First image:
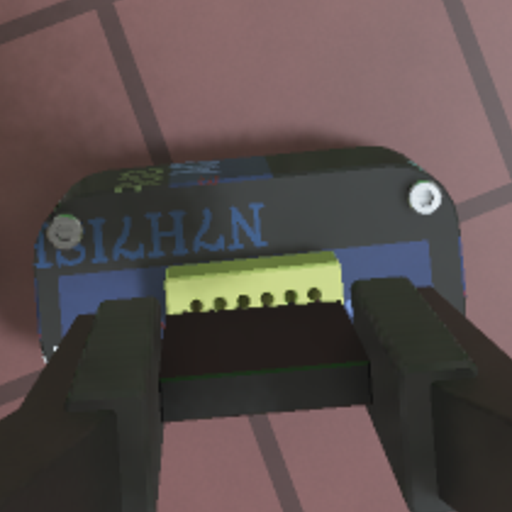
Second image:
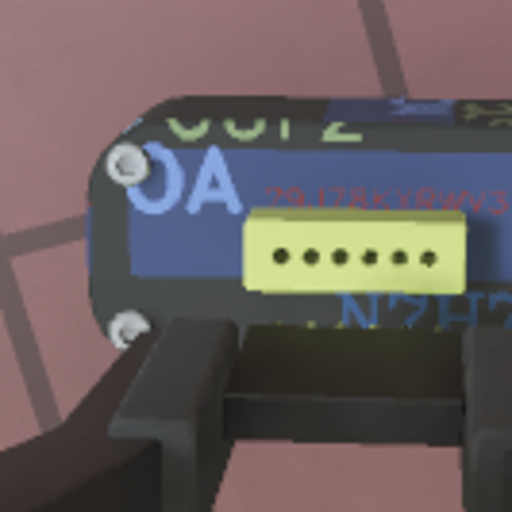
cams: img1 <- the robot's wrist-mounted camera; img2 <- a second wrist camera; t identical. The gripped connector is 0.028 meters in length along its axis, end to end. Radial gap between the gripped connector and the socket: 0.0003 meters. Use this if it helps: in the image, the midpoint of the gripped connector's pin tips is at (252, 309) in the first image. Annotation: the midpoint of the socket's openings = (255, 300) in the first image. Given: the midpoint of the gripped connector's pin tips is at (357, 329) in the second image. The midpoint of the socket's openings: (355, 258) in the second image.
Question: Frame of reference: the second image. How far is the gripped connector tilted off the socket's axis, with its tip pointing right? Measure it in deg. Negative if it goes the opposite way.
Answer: 0.0
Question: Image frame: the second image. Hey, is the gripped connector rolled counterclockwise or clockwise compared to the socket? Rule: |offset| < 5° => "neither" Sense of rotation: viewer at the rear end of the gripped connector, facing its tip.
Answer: neither
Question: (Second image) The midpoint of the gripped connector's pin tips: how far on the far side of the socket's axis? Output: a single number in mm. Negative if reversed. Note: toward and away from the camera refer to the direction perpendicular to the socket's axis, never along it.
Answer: 3.5
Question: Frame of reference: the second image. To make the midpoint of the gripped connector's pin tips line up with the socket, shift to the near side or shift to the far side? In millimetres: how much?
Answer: near side, 3.5 mm
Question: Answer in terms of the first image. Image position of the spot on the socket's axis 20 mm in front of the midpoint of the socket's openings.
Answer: (263, 346)
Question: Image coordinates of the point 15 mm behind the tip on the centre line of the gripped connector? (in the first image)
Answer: (258, 348)
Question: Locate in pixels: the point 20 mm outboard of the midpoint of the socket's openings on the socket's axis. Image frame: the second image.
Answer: (347, 304)
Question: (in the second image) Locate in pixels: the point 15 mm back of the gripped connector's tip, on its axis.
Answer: (350, 374)
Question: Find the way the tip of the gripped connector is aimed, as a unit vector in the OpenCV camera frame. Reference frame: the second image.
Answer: [-0.02, -0.17, 0.99]
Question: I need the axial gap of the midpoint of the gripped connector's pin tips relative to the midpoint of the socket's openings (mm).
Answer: 16.8 mm
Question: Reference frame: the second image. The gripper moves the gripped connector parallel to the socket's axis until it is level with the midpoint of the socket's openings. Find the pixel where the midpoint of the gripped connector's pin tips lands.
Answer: (363, 288)
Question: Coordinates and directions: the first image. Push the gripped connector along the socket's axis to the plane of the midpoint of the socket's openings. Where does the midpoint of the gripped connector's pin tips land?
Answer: (246, 275)
